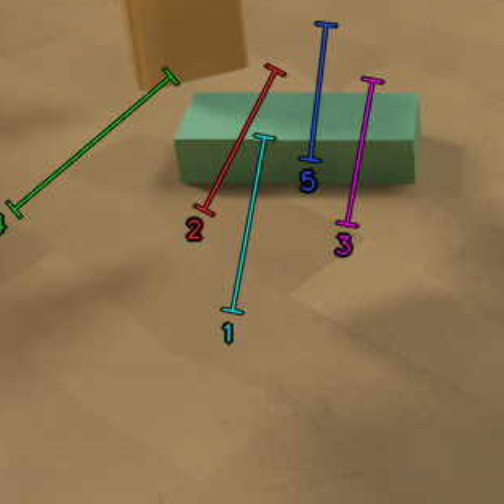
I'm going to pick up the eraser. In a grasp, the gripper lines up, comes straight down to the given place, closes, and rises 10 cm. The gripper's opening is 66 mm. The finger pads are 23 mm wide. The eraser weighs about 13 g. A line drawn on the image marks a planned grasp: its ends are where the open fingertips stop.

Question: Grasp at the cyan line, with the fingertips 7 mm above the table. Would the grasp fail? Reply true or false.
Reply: true
